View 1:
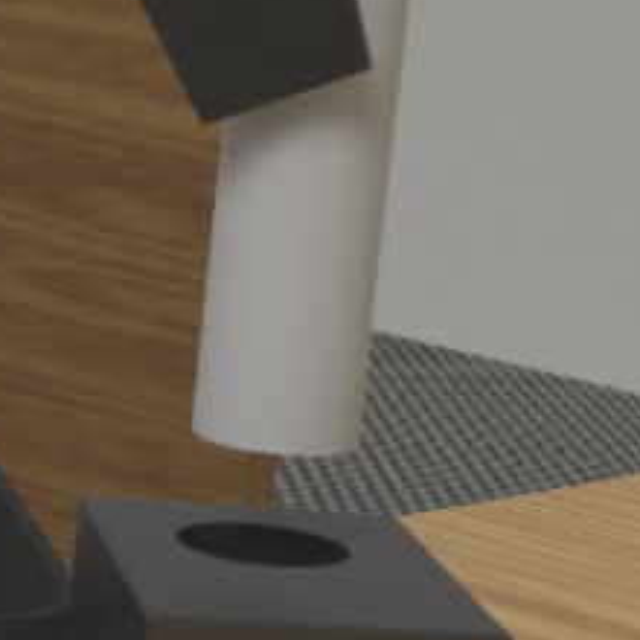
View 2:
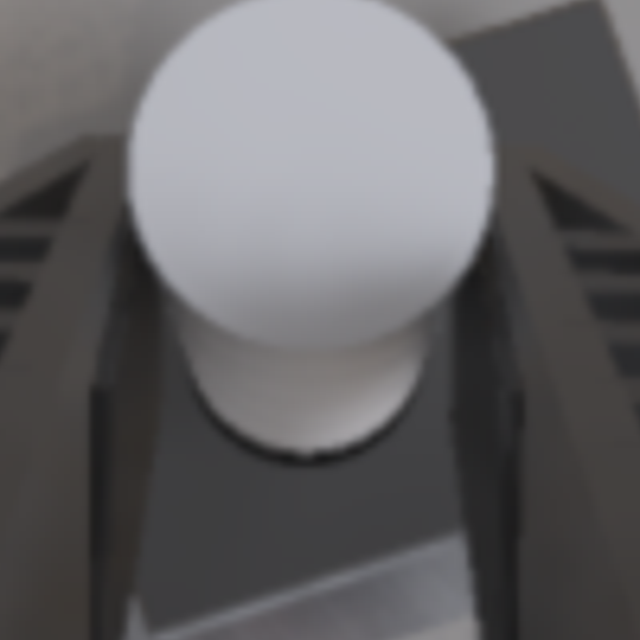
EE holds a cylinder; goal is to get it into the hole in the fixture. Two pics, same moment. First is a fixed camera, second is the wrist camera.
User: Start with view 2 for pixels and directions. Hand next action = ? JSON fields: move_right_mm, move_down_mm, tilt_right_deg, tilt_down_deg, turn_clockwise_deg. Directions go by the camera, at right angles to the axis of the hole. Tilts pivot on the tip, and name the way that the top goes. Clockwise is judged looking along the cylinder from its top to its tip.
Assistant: {"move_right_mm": 0.0, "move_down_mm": 0.0, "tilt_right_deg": 0, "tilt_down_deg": 0, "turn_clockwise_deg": 0}
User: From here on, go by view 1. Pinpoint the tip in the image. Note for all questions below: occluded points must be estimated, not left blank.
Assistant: x=274, y=436
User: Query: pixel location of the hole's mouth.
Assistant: x=263, y=544
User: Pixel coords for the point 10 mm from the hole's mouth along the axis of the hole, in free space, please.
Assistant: x=273, y=452
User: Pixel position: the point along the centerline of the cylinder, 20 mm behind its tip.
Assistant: x=295, y=248
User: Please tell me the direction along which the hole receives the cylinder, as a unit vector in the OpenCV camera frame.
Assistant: [-0.12, 0.97, 0.23]
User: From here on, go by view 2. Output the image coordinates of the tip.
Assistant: x=305, y=326
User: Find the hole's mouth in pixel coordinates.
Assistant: x=304, y=343
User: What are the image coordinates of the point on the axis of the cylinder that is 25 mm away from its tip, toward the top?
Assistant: x=307, y=284
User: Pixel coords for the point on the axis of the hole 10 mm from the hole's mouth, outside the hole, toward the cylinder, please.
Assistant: x=305, y=328
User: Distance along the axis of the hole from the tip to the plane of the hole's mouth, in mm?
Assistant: 11.7 mm
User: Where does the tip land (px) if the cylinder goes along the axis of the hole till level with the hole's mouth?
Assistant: x=305, y=344
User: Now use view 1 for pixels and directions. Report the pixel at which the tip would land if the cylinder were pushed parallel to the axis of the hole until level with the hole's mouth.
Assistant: x=262, y=544
